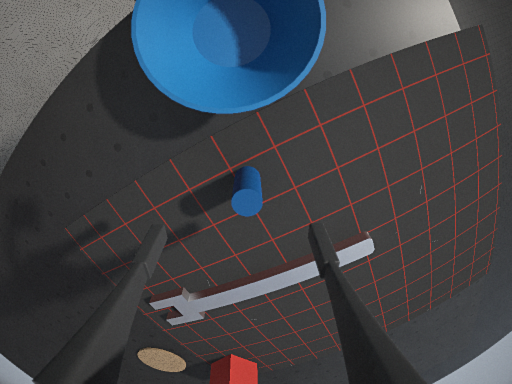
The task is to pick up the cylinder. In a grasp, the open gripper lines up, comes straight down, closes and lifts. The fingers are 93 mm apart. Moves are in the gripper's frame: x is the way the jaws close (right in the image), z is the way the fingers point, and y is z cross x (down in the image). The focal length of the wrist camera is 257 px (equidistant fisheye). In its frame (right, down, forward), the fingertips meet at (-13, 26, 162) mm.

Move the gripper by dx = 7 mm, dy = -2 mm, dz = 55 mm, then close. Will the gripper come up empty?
No

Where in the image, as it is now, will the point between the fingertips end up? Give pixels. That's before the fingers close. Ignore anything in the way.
(247, 191)
